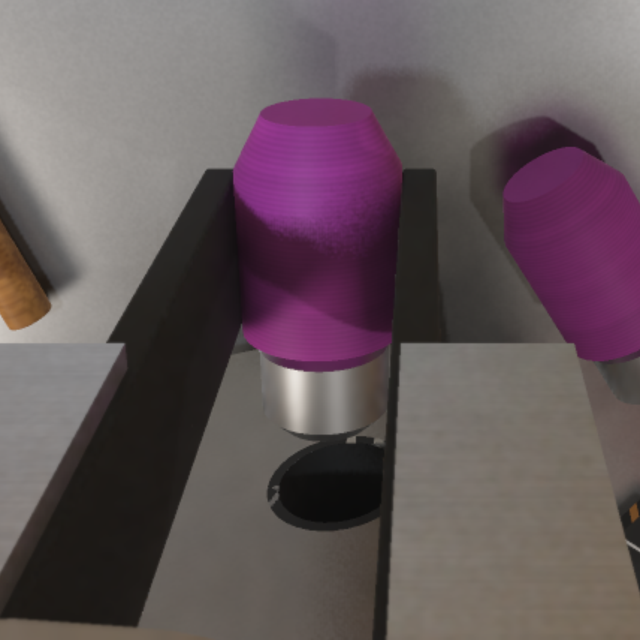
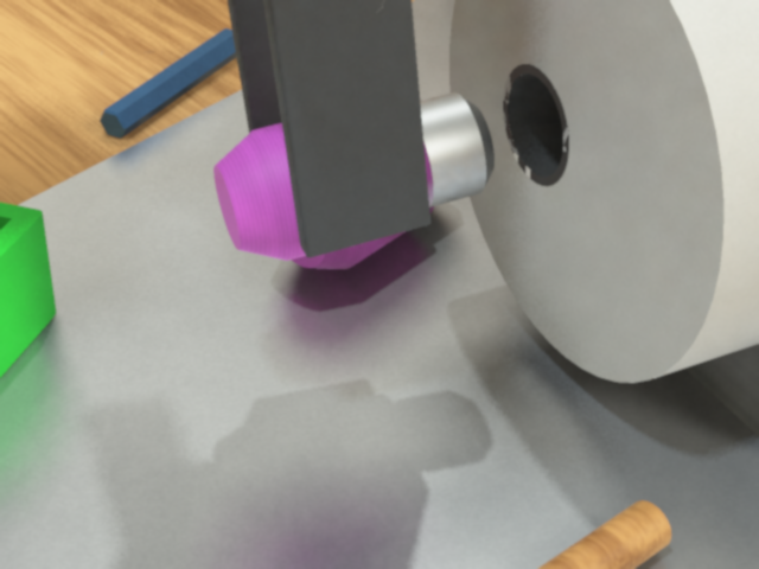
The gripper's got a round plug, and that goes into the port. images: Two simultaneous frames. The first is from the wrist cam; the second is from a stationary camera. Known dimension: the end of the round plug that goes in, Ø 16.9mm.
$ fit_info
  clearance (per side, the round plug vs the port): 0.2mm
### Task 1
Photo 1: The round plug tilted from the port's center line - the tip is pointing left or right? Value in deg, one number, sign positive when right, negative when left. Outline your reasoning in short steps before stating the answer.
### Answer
Tip at (326, 419)
30 mm back along its center line: (319, 209)
If it were straight, that would be at (287, 220)
The difference has a component of 33.5 px right
At about 8.03 px/mm, that's 33.5 / 8.03 = 4.2 mm
Its tail end leans asin(4.2 / 30) = 8° that way, so its tip points left
So: -8
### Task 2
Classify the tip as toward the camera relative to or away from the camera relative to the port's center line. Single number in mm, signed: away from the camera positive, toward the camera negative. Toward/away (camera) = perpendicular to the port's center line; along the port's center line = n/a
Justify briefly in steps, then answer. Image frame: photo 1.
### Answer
Photo 1: tip at (326, 419), port at (340, 481)
Photo 2: tip at (480, 139), port at (535, 125)
Let g be the gap along the axis, d the offset away from photo 1's camera, and s the offset to the right in photo 1
s ≈ -0.1 mm
In photo 1 it looks 8.4 mm out along the axis: 0.8 g + 0.61 d = 8.4
In photo 2 it looks 0.1 mm across the axis (down is positive): 0.93 d - 0.37 s = 0.1
Solving: g = 10.4 mm, d = 0.1 mm
So: 0.1
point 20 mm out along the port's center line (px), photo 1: (316, 360)
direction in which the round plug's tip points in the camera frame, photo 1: [0.00, 0.94, 0.35]
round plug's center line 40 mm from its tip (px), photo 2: (243, 203)
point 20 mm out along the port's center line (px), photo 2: (428, 151)
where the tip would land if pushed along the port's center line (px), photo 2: (535, 125)
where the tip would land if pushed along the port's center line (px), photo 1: (338, 481)
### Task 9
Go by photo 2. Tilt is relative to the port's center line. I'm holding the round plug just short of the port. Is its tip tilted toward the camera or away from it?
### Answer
Toward the camera.
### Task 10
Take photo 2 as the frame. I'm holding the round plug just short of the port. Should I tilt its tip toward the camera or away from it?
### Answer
Away from the camera.
